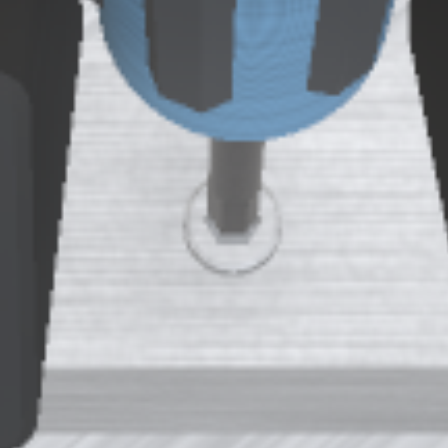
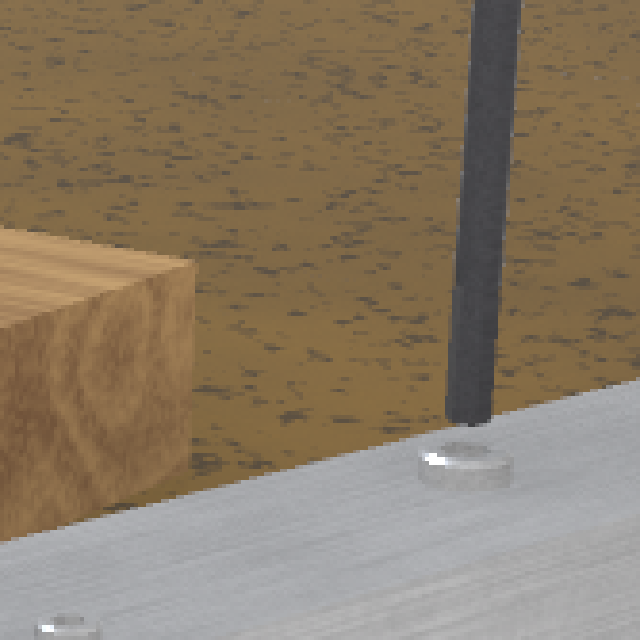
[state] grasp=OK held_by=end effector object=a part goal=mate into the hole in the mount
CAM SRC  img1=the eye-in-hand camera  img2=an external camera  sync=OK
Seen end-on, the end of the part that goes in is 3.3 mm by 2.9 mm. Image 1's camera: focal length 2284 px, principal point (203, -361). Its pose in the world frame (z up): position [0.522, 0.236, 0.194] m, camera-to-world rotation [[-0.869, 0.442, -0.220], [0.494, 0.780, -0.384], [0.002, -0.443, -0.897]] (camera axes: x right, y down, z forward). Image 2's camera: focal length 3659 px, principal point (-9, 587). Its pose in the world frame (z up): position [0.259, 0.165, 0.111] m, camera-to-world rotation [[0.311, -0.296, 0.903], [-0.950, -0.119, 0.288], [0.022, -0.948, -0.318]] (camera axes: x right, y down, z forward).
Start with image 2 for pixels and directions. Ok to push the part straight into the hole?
Yes. It's lined up and straight, so slide it straight in.
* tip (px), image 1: (233, 213)
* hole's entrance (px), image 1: (232, 219)
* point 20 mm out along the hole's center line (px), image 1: (237, 147)
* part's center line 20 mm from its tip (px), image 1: (237, 137)
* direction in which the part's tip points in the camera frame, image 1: [0.00, 0.45, 0.89]
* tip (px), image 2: (467, 420)
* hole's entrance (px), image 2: (465, 449)
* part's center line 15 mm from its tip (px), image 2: (482, 211)
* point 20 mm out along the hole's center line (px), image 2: (484, 170)
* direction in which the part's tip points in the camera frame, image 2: [-0.03, 0.95, 0.32]
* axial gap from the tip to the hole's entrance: 2.1 mm
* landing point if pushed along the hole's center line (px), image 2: (465, 449)
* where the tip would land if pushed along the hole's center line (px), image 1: (232, 219)
